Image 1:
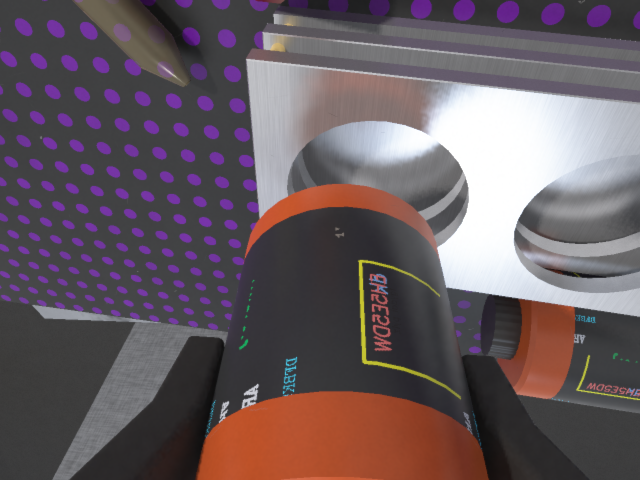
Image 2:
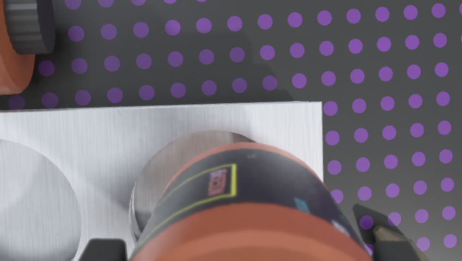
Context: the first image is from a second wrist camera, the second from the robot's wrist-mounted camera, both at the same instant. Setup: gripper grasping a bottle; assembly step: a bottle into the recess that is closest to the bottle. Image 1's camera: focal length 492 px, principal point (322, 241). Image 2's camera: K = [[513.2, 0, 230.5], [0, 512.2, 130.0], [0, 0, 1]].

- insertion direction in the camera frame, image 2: [-0.12, -0.06, 0.99]
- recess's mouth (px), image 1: (375, 200)

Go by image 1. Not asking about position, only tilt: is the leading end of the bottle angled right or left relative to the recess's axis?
left

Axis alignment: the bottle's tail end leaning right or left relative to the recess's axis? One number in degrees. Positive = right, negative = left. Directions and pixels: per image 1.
8
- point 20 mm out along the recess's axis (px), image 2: (218, 225)
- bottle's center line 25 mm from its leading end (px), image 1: (341, 315)

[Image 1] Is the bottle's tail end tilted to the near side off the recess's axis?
yes

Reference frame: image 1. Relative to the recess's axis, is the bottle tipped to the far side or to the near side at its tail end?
near side
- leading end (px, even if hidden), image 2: (245, 229)
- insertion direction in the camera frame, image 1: [0.17, -0.71, 0.69]
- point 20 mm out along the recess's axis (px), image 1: (369, 237)
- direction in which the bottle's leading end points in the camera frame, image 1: [0.03, -0.65, 0.76]
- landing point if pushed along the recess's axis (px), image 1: (353, 198)

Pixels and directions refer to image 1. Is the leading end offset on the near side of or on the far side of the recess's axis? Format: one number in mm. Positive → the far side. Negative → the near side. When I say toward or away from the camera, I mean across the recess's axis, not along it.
1.1

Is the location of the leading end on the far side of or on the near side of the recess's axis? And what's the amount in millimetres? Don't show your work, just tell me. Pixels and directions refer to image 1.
1.1 mm to the far side
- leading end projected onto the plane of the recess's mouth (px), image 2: (234, 210)
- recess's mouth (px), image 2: (213, 213)
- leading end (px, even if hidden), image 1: (341, 258)

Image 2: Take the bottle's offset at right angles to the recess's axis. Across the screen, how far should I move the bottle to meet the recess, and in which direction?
8.2 mm to the left
